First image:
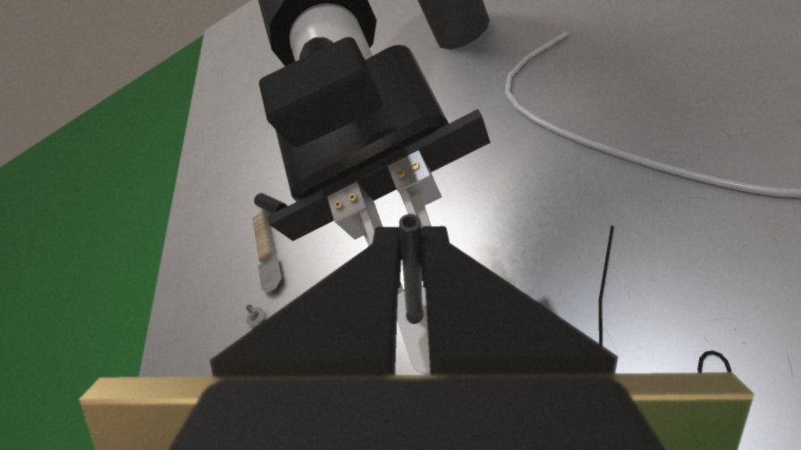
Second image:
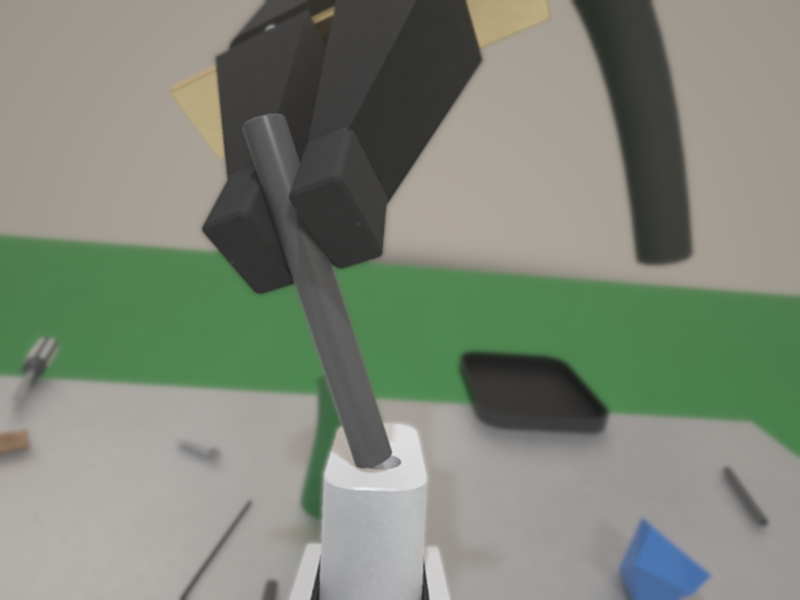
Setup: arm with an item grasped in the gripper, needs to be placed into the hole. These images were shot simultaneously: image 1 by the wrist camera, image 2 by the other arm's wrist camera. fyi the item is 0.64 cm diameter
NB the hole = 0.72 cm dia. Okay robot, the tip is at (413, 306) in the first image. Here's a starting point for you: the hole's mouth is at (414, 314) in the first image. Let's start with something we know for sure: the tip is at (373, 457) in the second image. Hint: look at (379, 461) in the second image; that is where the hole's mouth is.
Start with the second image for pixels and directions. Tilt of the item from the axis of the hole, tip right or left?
Right
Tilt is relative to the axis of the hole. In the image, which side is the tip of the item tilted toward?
Right
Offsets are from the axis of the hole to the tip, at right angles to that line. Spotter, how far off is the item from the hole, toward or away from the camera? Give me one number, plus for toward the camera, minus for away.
+2.4 mm
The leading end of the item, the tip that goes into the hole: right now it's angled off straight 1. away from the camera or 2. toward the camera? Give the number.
1
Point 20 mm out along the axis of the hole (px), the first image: (396, 301)
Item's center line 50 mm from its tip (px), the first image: (410, 231)
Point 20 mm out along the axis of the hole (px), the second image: (385, 342)
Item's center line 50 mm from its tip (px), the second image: (273, 152)
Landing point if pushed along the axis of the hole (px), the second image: (373, 466)
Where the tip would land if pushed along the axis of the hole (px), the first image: (415, 307)
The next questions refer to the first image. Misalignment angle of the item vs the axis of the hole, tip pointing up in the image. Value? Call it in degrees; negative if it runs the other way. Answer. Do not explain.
-11
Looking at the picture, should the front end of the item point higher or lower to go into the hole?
higher
